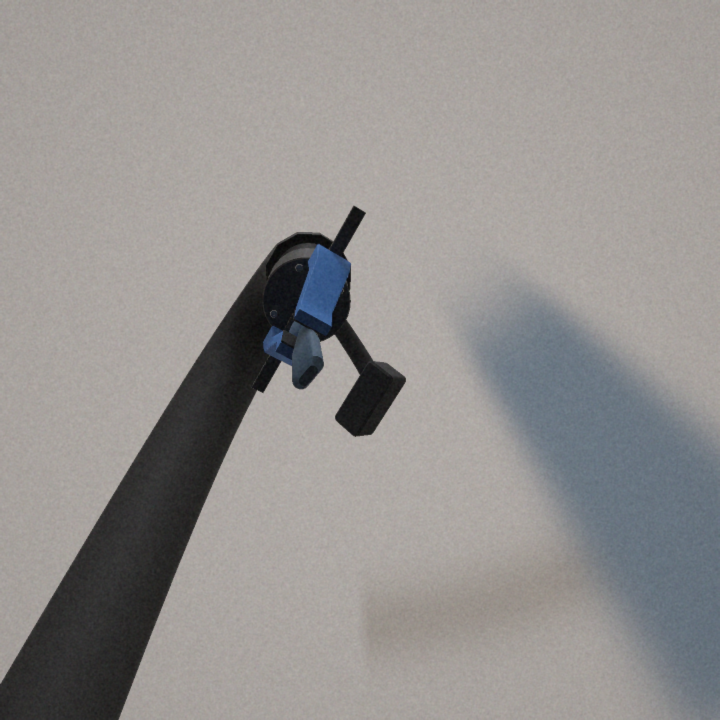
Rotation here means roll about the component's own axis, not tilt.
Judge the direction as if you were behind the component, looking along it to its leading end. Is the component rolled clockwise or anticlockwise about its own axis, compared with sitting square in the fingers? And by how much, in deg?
9.9° anticlockwise
